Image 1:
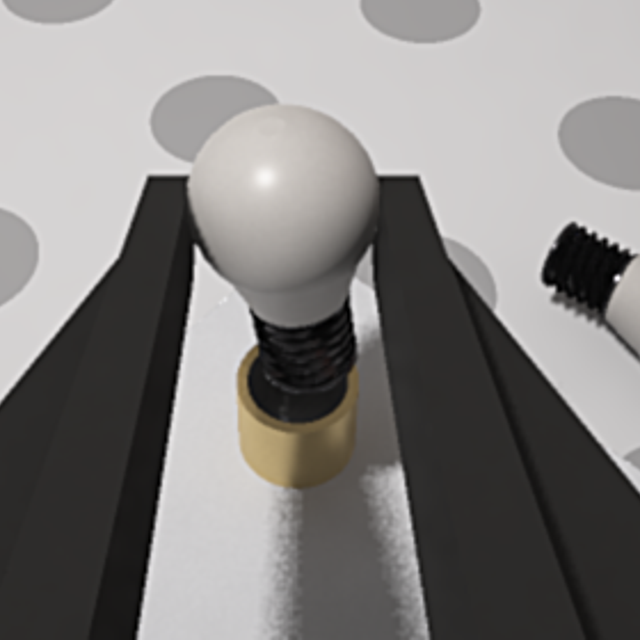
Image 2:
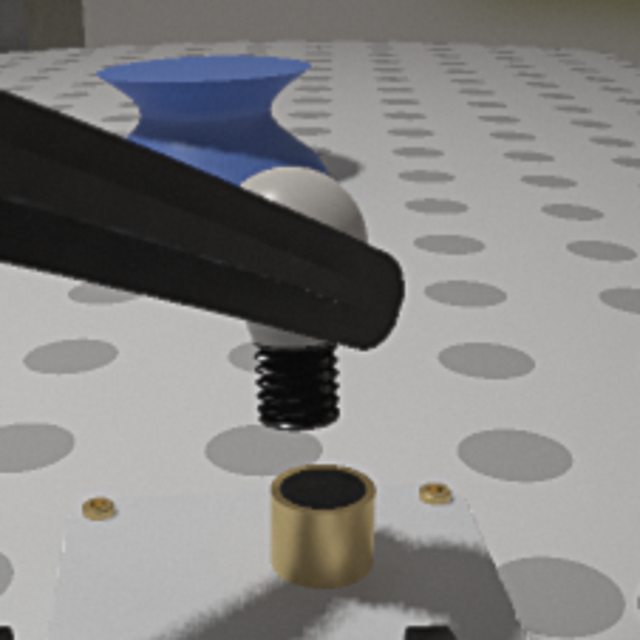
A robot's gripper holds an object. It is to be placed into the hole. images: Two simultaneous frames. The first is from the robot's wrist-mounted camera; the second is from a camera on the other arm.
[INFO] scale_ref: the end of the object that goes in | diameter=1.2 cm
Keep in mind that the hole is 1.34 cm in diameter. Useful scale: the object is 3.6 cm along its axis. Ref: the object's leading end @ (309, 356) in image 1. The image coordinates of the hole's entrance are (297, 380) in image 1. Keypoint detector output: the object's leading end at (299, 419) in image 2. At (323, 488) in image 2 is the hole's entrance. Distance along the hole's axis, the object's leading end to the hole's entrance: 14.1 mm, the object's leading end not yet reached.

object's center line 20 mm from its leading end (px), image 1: (289, 236)
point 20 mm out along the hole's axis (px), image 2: (324, 366)
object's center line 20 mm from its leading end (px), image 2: (292, 280)
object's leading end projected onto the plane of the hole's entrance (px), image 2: (299, 506)
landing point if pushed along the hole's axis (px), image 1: (307, 424)

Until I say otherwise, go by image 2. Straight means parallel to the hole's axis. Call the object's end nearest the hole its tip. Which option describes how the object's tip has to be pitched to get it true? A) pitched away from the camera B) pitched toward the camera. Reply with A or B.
A

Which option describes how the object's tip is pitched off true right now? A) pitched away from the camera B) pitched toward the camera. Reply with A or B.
B

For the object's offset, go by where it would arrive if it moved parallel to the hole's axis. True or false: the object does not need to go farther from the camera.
False

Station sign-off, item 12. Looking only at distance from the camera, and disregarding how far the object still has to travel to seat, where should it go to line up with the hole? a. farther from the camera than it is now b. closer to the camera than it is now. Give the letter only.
a

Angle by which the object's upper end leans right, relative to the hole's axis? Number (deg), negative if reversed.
-2
